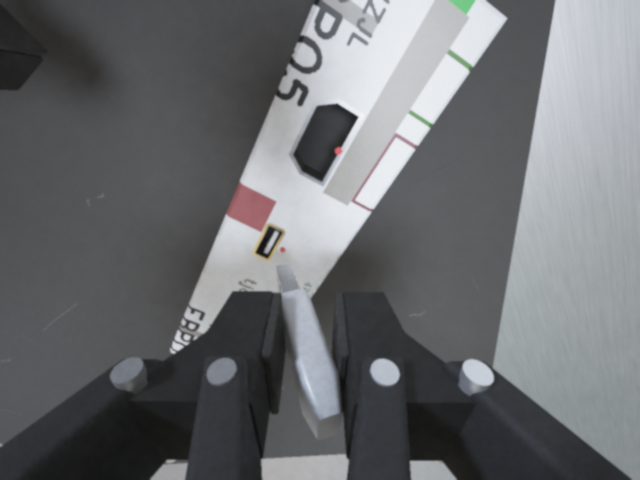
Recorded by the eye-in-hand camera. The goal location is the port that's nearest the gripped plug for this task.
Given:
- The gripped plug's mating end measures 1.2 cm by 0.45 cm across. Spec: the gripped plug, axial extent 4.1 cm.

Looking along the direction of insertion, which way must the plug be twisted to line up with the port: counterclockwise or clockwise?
clockwise

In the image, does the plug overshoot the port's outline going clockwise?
No.

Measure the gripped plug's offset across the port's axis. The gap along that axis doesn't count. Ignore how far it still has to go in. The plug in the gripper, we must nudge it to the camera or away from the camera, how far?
To the camera, 2 mm.

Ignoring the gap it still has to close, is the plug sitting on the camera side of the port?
No

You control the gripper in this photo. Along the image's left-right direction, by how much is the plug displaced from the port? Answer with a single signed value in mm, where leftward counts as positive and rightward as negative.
-8 mm

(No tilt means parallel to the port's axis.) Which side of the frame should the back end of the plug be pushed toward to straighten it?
Left

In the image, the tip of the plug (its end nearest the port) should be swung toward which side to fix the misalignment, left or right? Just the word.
right
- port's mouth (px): [268, 242]
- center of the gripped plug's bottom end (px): [284, 279]
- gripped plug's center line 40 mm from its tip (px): [327, 419]
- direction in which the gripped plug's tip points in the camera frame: [-0.30, -0.57, 0.77]
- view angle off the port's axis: 32.5°
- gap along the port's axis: 15 mm
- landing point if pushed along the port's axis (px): [290, 253]
